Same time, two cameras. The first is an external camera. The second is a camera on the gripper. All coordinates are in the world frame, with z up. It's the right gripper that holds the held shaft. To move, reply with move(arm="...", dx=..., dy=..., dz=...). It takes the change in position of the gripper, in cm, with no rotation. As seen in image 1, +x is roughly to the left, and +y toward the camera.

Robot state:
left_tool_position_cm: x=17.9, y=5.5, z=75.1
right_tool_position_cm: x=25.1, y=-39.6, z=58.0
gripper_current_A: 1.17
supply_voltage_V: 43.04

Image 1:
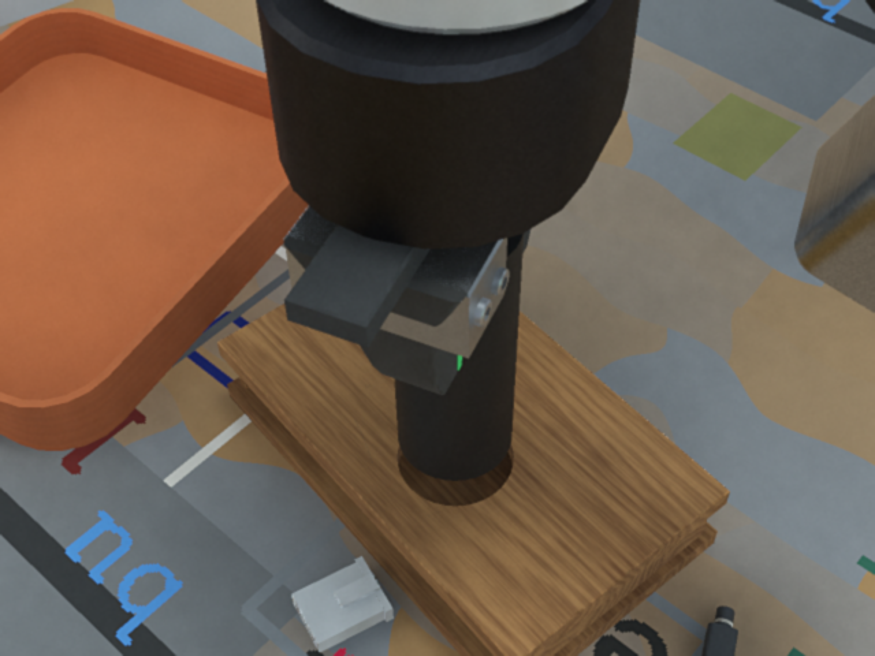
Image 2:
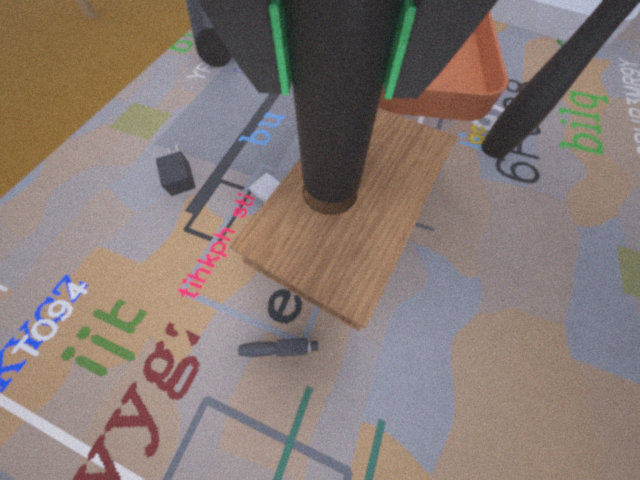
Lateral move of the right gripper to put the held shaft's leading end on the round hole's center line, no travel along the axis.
move(arm="right", dx=0.0, dy=0.1, dz=0.0)
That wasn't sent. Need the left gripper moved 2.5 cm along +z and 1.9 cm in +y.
move(arm="left", dx=0.0, dy=1.9, dz=2.5)
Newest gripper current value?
1.17 A
